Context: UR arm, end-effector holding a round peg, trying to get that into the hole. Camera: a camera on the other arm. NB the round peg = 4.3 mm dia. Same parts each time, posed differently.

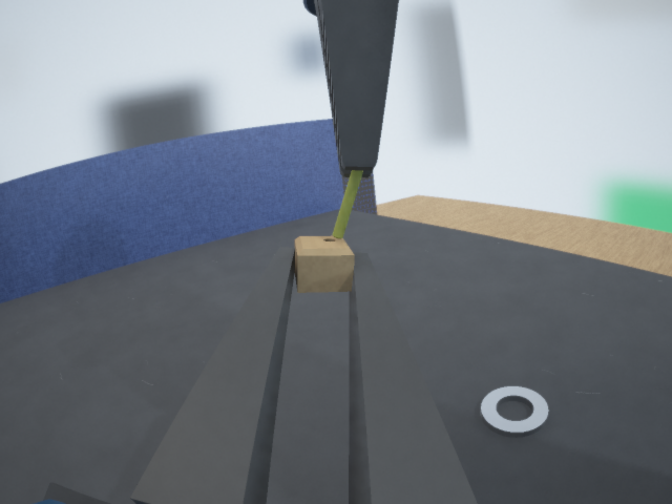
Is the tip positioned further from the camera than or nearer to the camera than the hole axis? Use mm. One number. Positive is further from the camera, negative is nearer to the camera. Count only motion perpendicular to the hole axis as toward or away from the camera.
0.0
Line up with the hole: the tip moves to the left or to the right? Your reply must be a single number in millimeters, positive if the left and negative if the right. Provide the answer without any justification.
2.8
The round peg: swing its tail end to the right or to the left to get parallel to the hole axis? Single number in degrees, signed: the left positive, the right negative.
14
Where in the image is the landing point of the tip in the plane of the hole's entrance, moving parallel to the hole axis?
(337, 240)
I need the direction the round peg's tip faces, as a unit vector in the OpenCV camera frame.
[-0.28, 0.93, 0.24]

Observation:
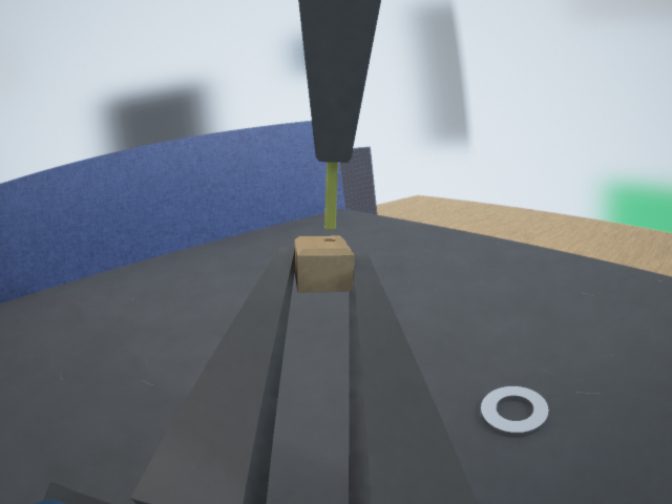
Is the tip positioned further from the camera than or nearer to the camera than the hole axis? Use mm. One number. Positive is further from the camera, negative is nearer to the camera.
0.0
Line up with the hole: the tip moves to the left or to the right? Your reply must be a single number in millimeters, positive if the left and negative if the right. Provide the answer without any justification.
0.0
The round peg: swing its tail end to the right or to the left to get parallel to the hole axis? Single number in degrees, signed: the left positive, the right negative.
0
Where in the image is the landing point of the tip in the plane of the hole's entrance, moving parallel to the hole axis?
(329, 240)
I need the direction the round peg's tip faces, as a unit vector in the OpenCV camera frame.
[-0.04, 0.96, 0.29]

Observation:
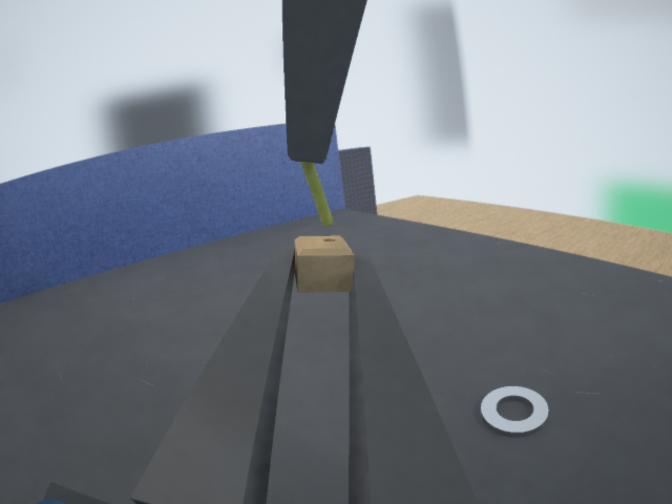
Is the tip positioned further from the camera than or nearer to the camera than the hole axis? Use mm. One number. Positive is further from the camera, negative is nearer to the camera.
-1.4
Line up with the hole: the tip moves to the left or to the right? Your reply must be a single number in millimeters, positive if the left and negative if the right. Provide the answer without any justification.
-0.8
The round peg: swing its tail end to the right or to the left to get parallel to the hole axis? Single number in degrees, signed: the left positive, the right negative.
-18
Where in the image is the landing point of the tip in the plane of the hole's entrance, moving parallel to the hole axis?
(327, 240)
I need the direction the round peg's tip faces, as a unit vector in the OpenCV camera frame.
[0.27, 0.78, 0.56]

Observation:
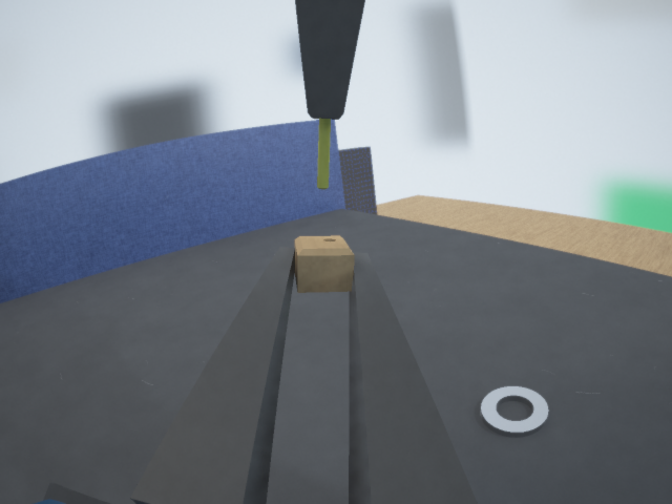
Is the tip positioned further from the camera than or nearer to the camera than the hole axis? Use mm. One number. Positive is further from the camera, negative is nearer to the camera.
-0.9
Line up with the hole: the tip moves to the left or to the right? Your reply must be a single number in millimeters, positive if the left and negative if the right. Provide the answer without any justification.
-3.3
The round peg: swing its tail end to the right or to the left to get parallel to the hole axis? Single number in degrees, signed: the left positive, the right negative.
0
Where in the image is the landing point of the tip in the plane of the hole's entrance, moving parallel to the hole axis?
(321, 240)
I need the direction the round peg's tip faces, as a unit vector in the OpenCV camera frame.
[-0.04, 0.95, 0.32]

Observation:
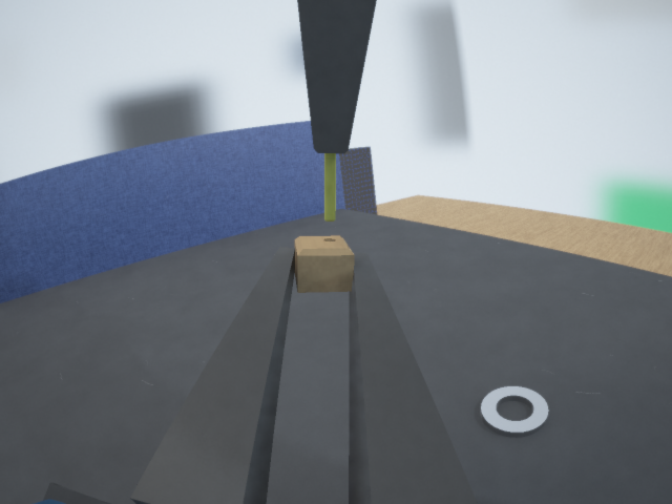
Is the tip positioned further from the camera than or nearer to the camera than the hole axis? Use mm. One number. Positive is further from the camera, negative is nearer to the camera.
0.0
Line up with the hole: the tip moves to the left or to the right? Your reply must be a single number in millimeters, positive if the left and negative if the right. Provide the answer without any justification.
-0.1
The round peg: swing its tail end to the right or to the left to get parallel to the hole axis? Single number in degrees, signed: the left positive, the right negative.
-2
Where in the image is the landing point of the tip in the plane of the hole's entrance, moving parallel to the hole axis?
(329, 240)
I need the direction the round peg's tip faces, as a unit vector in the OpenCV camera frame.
[0.00, 0.98, 0.18]

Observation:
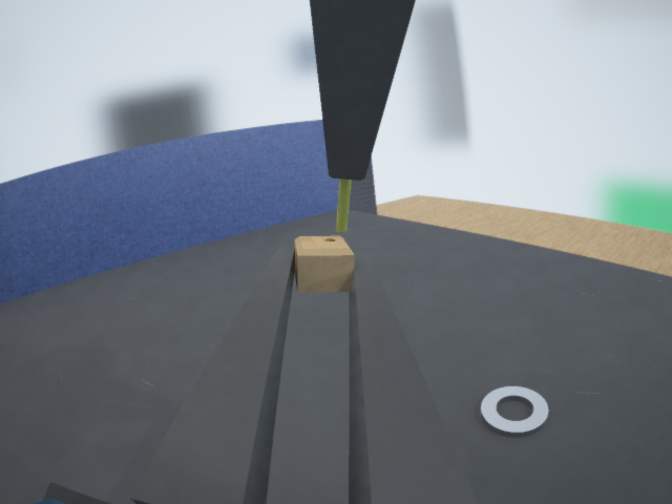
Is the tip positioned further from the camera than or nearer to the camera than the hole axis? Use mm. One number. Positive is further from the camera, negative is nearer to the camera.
5.0
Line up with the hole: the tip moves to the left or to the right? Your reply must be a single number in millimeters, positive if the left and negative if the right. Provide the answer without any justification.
4.3
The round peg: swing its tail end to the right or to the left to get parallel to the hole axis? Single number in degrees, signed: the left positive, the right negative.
2
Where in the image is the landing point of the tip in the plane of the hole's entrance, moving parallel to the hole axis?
(341, 237)
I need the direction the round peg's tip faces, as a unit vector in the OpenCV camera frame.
[-0.06, 0.80, 0.60]
